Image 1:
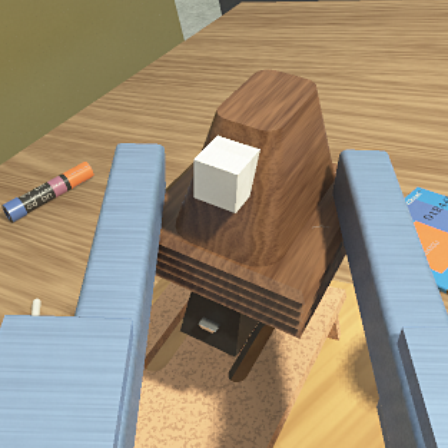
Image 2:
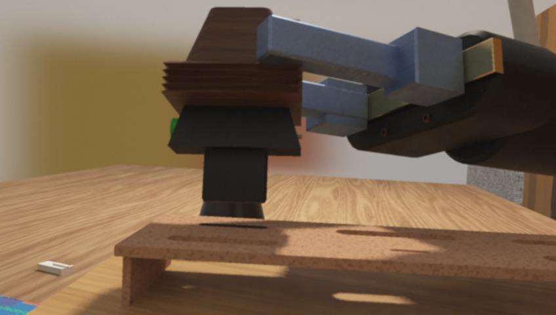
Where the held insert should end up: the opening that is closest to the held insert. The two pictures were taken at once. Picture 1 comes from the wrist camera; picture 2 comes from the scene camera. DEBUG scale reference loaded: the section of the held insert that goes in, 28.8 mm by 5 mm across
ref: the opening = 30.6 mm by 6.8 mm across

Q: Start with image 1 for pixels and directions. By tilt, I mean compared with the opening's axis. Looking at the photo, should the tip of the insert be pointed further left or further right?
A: It should be pointed further right.
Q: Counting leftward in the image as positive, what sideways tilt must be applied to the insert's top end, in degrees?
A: 13°
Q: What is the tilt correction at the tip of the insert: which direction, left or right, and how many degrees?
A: Right, 13°
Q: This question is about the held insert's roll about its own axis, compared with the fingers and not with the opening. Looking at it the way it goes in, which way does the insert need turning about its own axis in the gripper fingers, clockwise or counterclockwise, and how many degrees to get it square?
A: 28° counterclockwise
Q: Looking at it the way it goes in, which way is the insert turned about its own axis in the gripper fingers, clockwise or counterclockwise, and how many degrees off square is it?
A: 28° clockwise
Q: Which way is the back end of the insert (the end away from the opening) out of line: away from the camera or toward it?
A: Toward it
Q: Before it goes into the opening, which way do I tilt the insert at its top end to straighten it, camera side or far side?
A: Far side
